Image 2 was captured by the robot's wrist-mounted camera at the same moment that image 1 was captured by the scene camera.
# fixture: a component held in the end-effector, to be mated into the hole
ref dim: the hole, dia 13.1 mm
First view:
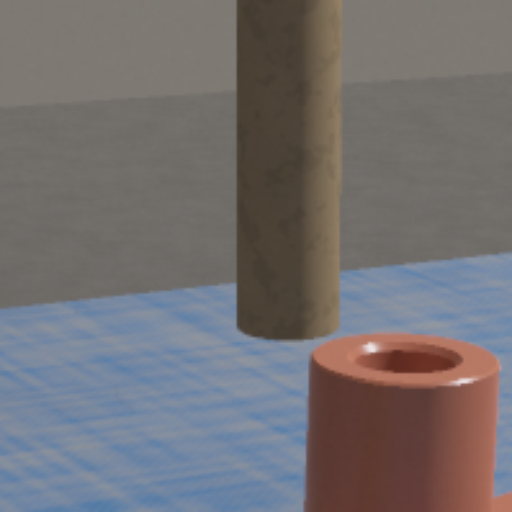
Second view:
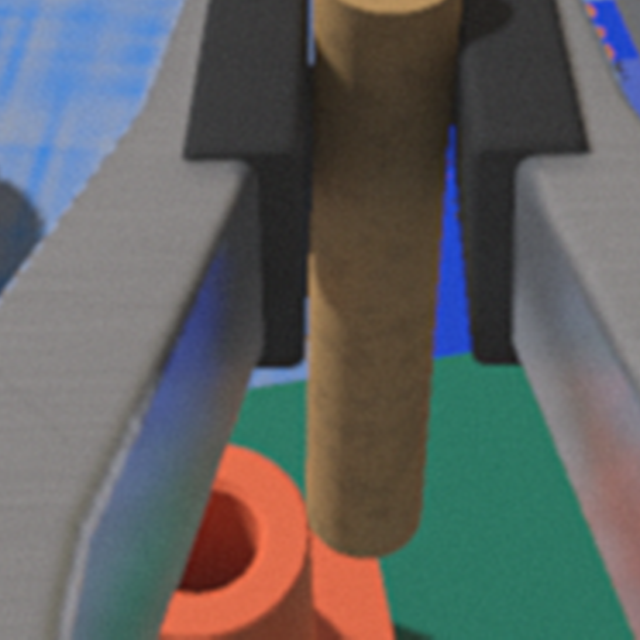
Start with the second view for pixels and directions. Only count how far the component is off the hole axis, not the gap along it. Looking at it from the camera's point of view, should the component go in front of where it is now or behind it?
behind
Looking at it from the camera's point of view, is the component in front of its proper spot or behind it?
front
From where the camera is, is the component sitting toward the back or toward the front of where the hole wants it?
front
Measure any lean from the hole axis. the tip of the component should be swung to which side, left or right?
right
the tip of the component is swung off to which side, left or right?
left
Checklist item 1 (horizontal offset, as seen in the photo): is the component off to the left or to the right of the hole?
Right
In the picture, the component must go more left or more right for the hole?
More left
